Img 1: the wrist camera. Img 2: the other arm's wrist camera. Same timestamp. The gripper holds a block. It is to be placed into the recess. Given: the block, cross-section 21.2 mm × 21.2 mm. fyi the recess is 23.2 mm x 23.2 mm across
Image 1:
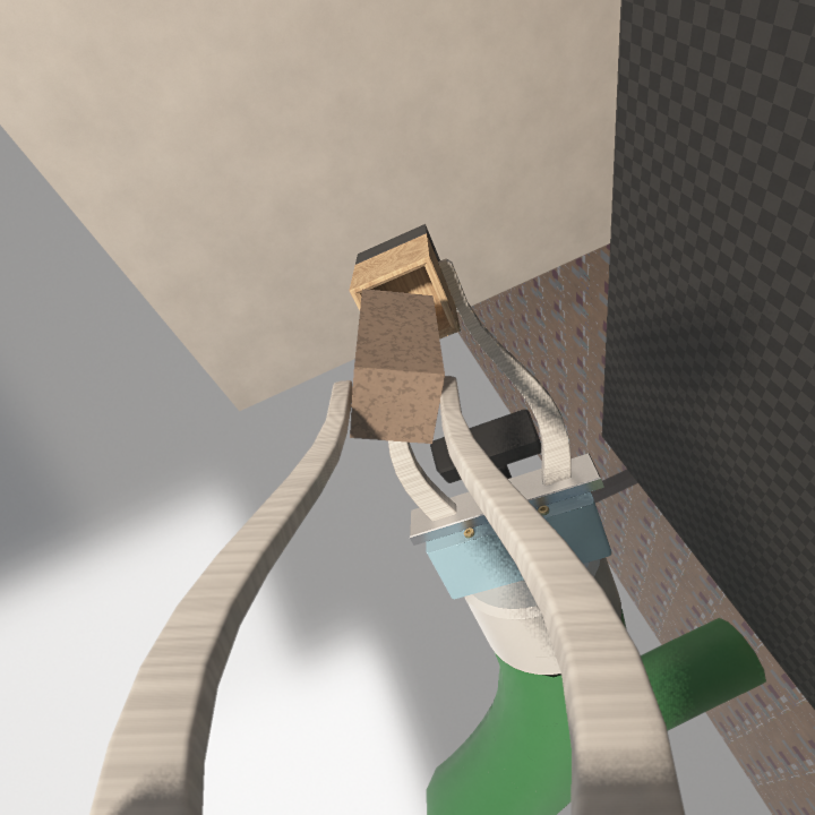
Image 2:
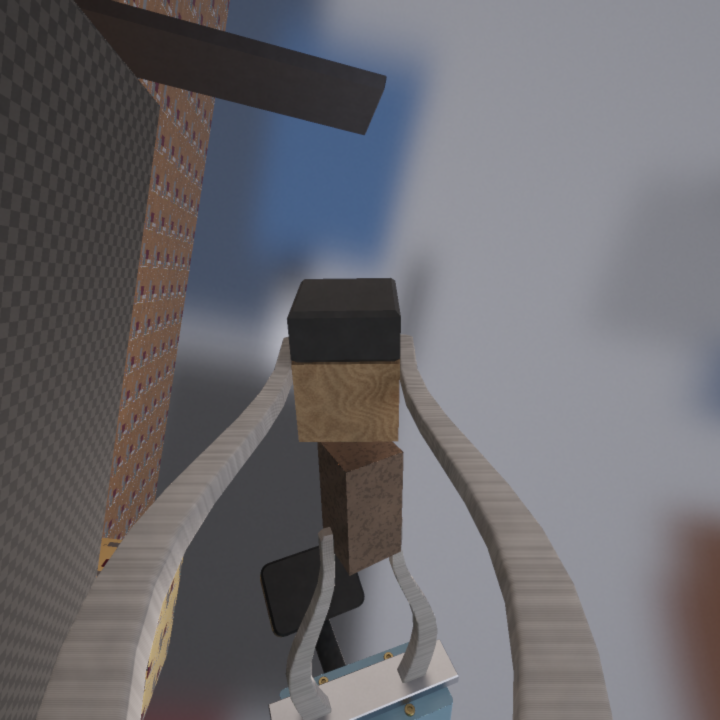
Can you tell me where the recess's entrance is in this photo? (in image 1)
[406, 311]
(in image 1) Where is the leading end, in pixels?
[394, 324]
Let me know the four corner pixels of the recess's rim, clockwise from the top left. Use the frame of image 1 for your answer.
[359, 294], [424, 267], [451, 327], [389, 352]
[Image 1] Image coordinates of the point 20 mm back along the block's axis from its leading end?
[394, 356]
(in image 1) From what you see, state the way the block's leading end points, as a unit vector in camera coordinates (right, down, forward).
[-0.03, -0.59, 0.81]
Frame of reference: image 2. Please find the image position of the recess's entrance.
[350, 414]
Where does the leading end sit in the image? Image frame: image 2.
[359, 444]
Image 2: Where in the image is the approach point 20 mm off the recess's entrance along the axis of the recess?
[352, 464]
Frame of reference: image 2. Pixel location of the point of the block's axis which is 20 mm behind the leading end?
[360, 492]
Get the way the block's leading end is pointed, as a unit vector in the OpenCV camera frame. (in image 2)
[-0.02, -0.91, -0.42]
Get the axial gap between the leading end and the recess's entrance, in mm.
14.6 mm
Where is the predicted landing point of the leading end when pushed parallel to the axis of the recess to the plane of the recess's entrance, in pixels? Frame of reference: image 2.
[358, 408]
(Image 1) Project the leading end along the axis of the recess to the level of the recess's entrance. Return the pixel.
[395, 305]
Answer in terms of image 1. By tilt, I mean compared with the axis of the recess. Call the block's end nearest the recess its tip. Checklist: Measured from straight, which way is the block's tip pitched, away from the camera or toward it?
The tip is pitched 2° toward the camera.
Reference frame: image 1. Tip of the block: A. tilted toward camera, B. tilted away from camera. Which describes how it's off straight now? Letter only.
A
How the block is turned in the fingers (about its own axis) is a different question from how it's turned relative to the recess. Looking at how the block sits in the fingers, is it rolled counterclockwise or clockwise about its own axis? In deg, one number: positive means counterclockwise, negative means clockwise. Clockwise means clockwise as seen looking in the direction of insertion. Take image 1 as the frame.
-10
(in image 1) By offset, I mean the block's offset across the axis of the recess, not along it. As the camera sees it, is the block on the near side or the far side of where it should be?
the near side
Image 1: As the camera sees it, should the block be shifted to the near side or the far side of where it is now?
the far side
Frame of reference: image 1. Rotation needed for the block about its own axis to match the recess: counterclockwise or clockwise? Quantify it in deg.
counterclockwise, 30°
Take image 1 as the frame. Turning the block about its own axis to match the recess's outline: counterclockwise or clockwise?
counterclockwise
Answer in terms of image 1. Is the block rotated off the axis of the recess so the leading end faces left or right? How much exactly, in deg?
left, 1°
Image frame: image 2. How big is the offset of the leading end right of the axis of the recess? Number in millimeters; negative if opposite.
+2.6
